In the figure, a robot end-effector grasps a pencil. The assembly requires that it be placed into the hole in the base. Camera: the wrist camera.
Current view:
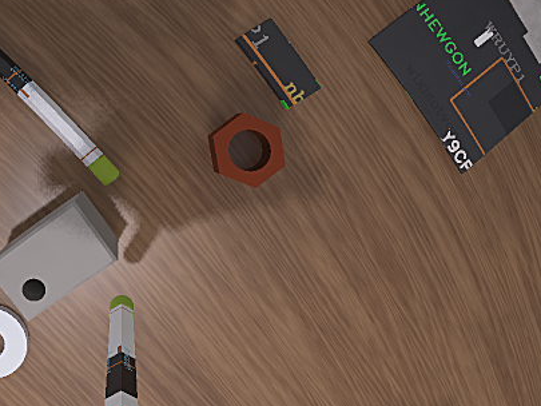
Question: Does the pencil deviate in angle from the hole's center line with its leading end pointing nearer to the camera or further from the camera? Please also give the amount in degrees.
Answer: 0°
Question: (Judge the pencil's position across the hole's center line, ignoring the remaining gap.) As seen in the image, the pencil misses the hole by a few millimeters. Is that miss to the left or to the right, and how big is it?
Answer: To the right, 37.9 mm
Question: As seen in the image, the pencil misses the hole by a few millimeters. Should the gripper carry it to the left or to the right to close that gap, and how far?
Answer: To the left, 37.9 mm
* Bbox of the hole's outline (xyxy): [22, 278, 45, 301]
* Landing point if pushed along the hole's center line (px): (121, 300)
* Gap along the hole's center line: 8.1 mm
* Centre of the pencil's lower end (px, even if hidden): (121, 305)
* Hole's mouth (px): (33, 290)
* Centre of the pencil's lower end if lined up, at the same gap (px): (30, 295)
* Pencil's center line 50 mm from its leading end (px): (121, 350)
